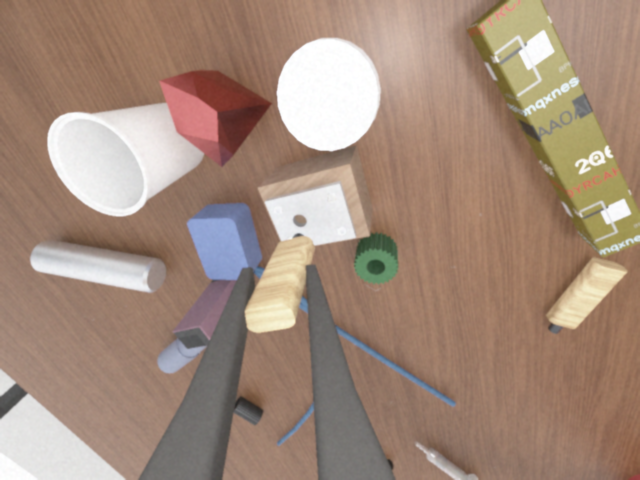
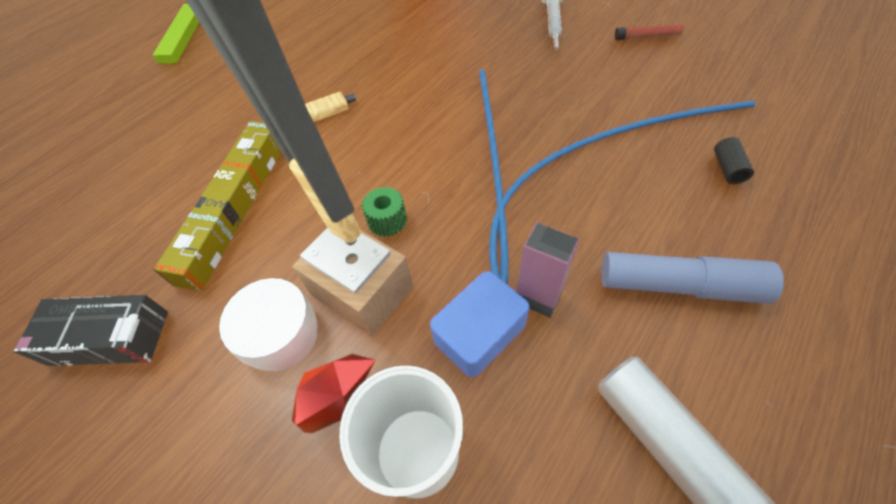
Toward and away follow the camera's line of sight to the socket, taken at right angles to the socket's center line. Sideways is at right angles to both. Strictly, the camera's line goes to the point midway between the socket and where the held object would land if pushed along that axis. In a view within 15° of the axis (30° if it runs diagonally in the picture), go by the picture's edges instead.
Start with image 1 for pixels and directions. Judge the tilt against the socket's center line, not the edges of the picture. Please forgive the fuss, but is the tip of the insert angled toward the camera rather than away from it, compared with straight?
No
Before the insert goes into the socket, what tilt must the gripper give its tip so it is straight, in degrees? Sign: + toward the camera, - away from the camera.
+5°
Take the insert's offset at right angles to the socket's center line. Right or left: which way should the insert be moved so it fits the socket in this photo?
left
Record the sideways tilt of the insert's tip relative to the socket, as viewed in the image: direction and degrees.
Left, 2°
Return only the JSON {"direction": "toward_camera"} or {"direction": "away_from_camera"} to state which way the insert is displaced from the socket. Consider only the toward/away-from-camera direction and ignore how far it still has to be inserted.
{"direction": "away_from_camera"}
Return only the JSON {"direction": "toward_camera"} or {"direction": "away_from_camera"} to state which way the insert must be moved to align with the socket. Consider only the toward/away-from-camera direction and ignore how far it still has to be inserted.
{"direction": "toward_camera"}
